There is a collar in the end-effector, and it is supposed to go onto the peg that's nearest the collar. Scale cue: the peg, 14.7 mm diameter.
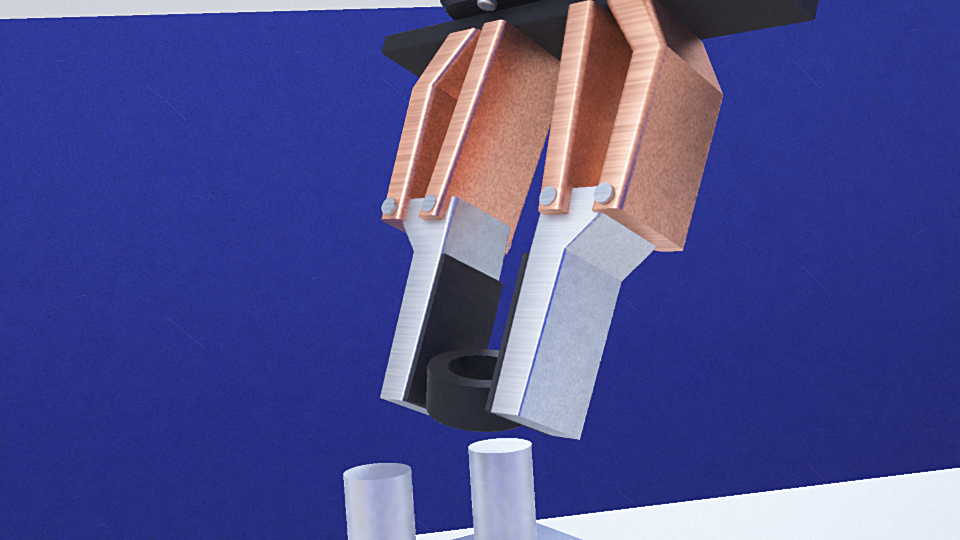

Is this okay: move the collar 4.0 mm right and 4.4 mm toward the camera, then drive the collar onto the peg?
Not yet. That move goes the wrong way. Tilt the collar's top 6.3 deg left and 11.9 deg away from the camera, pivoting on its leading end. Move the collar 4.0 mm right and 4.4 mm away from the camera. Then push it straight on.
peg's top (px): [499, 445]
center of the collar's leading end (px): [480, 410]
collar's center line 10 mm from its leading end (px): [482, 369]
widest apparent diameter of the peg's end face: 63 px
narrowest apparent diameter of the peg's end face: 14 px
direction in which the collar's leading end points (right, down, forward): [-0.05, 0.96, 0.27]
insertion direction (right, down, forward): [0.06, 1.00, 0.07]
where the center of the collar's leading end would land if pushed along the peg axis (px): [482, 450]
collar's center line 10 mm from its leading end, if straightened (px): [477, 366]
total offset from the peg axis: 5.9 mm
